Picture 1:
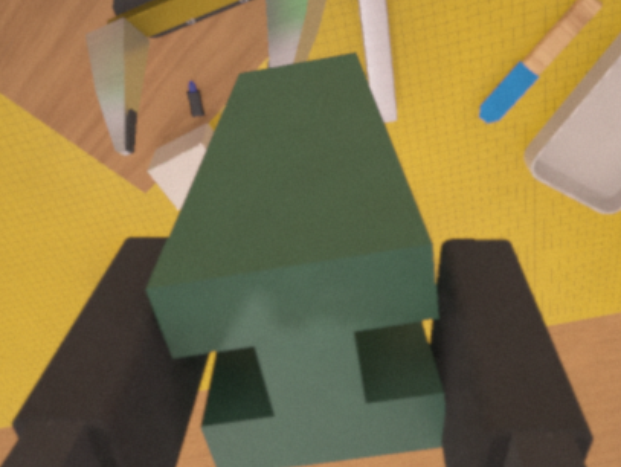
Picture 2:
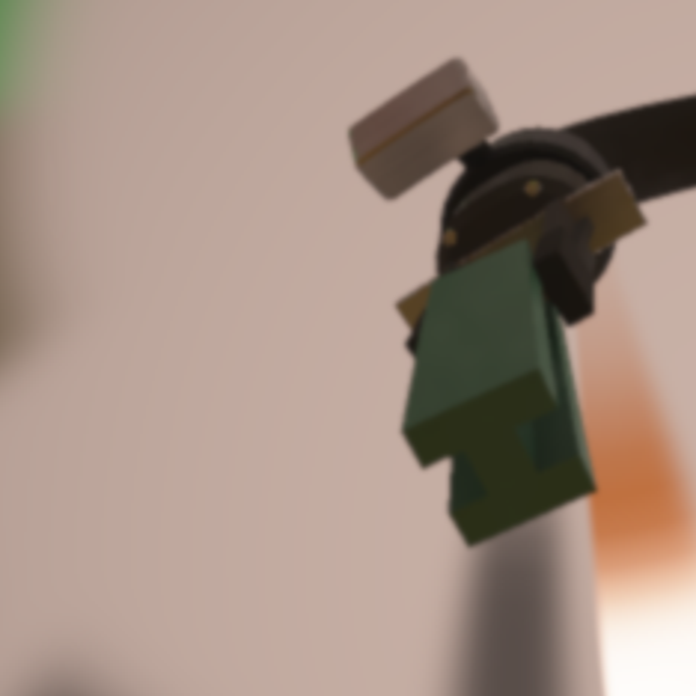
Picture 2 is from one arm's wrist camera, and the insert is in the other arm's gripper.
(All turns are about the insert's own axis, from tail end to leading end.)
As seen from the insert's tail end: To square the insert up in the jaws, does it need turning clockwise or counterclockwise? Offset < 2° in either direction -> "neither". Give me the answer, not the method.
clockwise
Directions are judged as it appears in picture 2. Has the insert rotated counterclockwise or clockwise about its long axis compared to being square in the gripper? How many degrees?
clockwise, 8°
